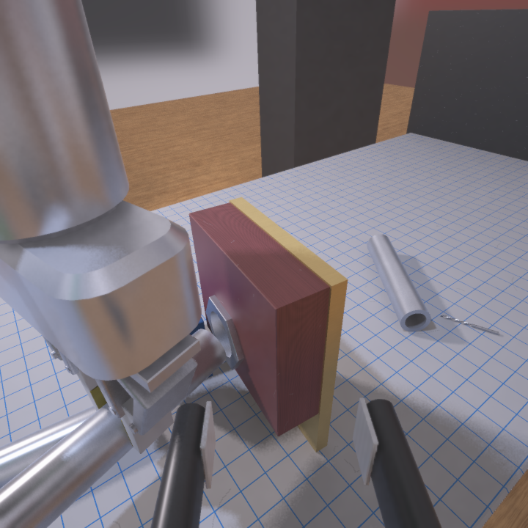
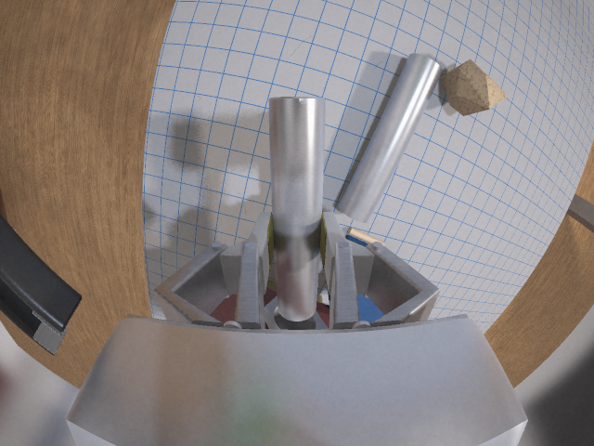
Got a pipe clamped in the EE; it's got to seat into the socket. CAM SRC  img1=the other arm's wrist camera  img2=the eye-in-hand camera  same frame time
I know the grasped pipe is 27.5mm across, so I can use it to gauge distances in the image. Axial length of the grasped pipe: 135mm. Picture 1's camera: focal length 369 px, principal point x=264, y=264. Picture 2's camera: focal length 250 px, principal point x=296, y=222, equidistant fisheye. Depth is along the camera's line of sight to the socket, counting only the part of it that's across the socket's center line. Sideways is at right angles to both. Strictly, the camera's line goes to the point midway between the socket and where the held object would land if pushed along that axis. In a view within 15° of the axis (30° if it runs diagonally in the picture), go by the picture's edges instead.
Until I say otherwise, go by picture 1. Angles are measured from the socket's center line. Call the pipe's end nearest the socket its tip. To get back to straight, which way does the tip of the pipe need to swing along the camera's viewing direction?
Toward the camera
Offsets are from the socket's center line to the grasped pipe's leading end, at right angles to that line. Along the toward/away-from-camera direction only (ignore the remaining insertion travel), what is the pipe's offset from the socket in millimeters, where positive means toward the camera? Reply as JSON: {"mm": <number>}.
{"mm": -2.1}
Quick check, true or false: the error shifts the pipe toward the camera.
False
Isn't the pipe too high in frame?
No
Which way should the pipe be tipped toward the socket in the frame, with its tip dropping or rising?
dropping
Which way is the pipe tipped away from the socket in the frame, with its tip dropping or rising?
rising
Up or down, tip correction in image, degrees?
Down 16.2°
